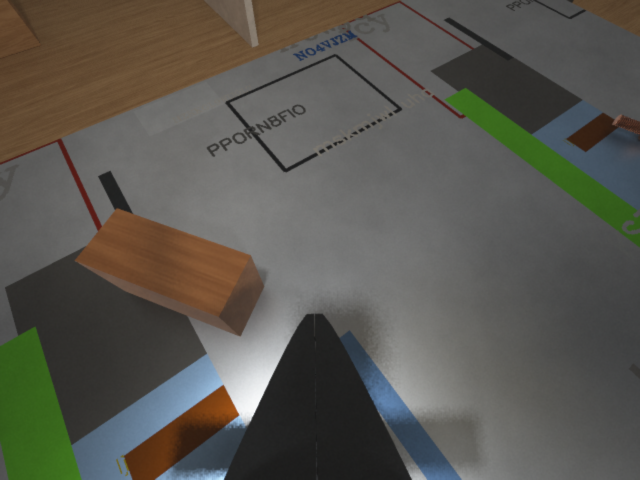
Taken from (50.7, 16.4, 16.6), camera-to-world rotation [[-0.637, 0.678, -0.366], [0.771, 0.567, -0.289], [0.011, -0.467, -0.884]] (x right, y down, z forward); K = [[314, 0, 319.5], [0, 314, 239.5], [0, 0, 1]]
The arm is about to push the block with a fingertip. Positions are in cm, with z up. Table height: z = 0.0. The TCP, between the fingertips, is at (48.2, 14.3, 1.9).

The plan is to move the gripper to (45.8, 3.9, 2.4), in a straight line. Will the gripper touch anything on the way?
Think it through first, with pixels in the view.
Path of the gripper's tip: (314, 325) to (203, 174)
Height above the table: 1.9 cm to 2.4 cm
After 3.6 cm, a finger hits the block at (252, 260).
Answer: Yes
